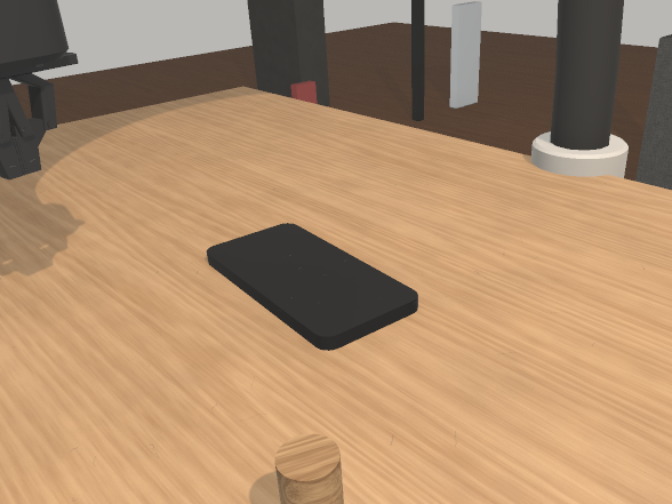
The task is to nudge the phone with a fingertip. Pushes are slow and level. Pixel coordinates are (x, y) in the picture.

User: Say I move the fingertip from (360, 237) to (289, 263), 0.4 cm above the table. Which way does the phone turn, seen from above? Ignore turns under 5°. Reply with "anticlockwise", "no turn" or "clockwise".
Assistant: anticlockwise
